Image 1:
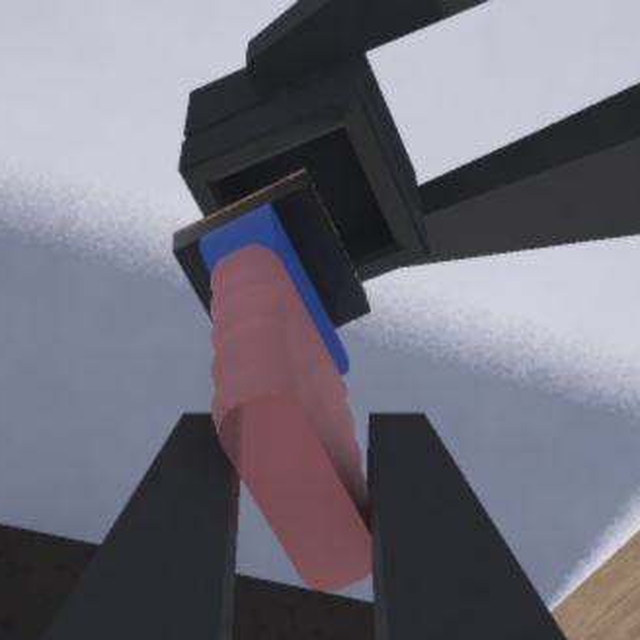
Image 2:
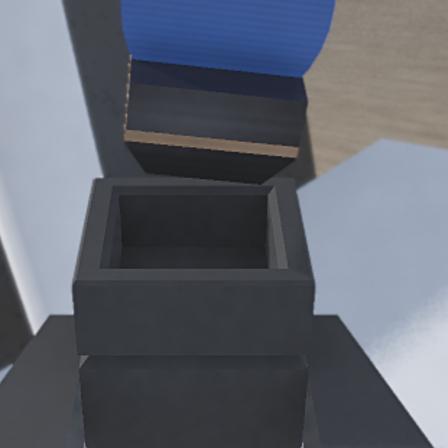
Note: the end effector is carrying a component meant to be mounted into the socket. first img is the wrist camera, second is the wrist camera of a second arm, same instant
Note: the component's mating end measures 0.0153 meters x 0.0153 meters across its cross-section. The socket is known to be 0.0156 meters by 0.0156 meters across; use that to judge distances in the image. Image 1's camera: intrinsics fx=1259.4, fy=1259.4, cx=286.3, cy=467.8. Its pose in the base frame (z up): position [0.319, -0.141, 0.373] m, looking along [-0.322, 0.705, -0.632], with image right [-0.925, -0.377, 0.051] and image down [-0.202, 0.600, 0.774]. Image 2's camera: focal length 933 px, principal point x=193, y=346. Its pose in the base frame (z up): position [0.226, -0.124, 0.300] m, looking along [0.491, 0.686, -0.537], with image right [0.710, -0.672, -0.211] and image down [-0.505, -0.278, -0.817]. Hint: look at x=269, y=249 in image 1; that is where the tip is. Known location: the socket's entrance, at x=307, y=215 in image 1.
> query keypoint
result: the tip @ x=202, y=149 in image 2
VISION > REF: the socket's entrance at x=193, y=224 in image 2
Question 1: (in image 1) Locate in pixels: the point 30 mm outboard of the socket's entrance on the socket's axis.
x=310, y=365
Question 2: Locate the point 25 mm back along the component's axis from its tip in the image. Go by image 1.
x=281, y=341
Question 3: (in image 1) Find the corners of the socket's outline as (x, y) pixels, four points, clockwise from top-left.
x=214, y=184, x=344, y=128, x=396, y=246, x=273, y=294
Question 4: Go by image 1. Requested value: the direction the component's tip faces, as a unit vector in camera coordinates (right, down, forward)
[-0.06, -0.49, 0.87]
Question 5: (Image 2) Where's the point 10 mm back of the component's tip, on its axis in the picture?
x=216, y=52
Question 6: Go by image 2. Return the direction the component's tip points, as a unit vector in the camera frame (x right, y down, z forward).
[-0.12, 0.73, 0.67]
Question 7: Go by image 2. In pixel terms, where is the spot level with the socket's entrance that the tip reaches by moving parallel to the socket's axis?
x=201, y=204
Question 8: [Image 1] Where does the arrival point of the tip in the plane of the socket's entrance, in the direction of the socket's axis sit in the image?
x=269, y=223
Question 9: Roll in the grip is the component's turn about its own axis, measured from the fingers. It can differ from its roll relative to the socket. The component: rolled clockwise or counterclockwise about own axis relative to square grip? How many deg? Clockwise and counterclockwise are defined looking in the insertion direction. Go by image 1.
Counterclockwise, 26 degrees
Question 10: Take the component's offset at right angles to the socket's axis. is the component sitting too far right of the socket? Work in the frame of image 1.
no
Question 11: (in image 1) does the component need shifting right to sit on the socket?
yes
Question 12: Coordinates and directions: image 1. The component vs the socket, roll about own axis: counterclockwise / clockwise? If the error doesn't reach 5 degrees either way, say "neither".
neither
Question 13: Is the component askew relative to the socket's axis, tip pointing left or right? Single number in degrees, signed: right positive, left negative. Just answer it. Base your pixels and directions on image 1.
-3
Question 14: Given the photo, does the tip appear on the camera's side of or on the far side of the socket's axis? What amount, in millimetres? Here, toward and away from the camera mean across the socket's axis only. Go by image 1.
Far side, 1 mm
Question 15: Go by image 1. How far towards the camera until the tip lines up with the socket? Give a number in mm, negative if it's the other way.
1
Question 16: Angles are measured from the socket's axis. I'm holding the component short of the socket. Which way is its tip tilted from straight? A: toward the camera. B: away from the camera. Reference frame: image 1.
B
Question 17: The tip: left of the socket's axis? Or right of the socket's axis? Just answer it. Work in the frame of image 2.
Right
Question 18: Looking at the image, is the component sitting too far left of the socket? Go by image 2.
No
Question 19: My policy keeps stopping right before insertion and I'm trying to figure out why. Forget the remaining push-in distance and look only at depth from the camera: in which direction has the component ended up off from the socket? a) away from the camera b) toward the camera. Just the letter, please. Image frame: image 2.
a
